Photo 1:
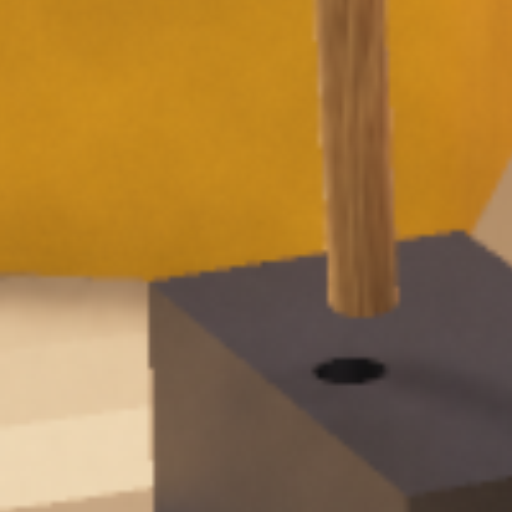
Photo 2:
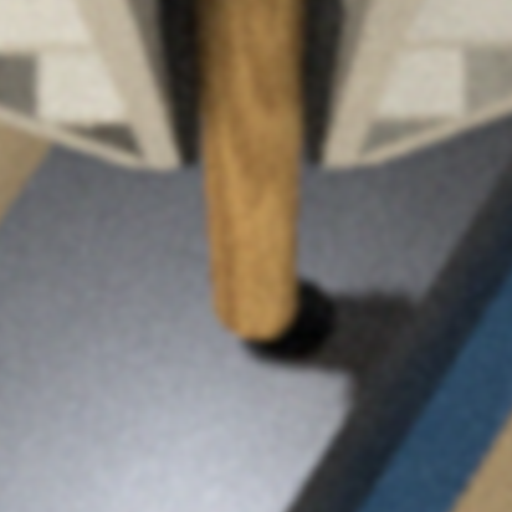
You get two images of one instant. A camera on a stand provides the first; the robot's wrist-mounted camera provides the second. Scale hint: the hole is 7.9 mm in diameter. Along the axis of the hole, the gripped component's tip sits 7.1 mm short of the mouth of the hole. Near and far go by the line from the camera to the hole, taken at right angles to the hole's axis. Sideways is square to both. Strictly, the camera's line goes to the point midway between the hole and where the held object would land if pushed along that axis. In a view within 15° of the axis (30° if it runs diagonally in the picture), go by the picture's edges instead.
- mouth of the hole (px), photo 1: (350, 371)
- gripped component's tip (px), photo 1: (363, 300)
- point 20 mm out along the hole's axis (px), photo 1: (347, 193)
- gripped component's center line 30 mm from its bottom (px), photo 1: (352, 48)
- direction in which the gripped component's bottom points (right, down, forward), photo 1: [0.01, 0.91, 0.42]
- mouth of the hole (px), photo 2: (294, 318)
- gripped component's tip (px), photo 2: (253, 299)
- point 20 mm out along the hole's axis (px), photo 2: (264, 258)
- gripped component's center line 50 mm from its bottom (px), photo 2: (251, 72)
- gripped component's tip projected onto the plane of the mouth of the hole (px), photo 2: (264, 319)
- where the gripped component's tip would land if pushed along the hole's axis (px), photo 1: (364, 363)

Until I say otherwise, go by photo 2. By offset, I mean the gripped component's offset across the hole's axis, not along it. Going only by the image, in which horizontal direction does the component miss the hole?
Leftward

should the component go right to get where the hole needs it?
yes

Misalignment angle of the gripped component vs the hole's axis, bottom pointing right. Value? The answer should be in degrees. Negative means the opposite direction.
-8.4

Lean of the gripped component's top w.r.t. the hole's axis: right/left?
right

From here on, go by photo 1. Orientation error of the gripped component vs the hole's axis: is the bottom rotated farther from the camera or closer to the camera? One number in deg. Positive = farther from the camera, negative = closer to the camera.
8.3

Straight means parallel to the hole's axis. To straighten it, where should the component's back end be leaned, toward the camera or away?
It should be leaned away from the camera.

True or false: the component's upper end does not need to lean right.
false

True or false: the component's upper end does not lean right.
true
